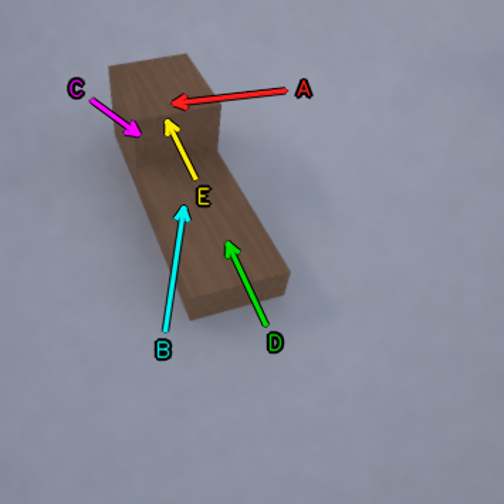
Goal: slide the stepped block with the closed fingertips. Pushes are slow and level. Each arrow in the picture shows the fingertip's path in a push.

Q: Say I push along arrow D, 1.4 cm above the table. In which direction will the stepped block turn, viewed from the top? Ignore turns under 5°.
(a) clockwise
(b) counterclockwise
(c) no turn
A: c
